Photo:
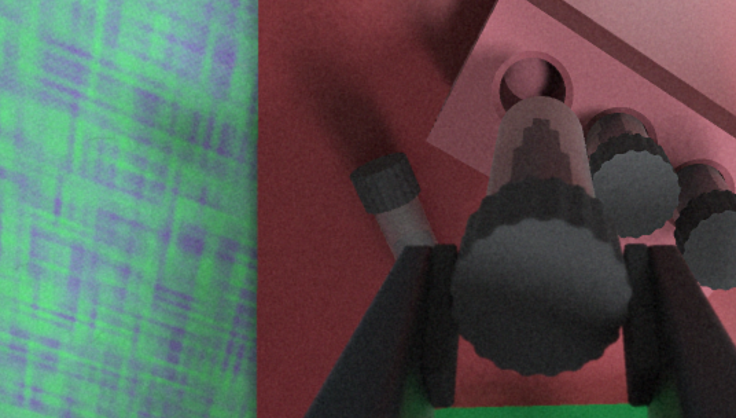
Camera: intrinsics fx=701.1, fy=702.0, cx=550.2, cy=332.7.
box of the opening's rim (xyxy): [499, 59, 565, 127]
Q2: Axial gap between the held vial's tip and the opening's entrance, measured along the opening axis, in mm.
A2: Unclear when looking along the axis: about 39 to 57 mm. A look from the side would settle it.
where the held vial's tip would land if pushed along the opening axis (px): [539, 81]
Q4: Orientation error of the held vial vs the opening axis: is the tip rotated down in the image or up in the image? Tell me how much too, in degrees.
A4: 0°
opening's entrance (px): [532, 94]
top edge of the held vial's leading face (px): [540, 99]
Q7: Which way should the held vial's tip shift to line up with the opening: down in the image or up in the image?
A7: down
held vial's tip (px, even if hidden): [540, 138]
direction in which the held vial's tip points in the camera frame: [-0.01, -0.52, 0.85]
